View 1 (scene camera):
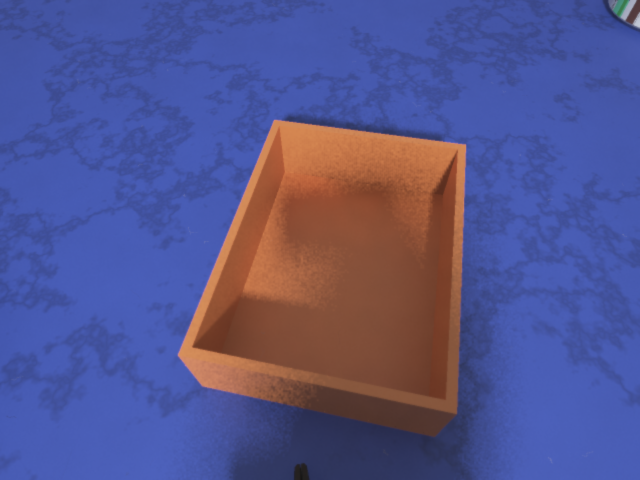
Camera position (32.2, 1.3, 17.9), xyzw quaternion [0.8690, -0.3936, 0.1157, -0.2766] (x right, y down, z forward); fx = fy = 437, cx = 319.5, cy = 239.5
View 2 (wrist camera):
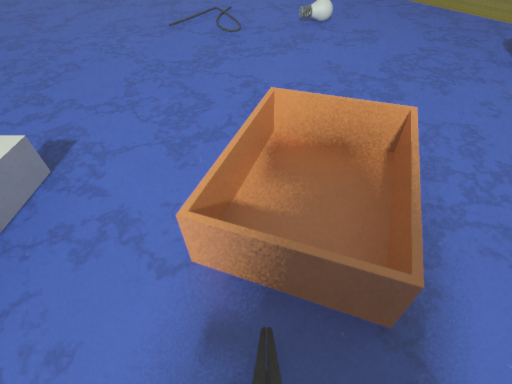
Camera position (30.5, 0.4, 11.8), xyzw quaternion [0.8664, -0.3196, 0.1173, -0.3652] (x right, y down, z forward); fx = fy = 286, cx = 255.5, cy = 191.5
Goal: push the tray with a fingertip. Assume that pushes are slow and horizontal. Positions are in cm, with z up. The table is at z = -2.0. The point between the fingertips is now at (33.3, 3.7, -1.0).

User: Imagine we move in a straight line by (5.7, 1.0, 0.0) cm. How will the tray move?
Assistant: It slides, and turns counterclockwise by about 10° (seen from above).
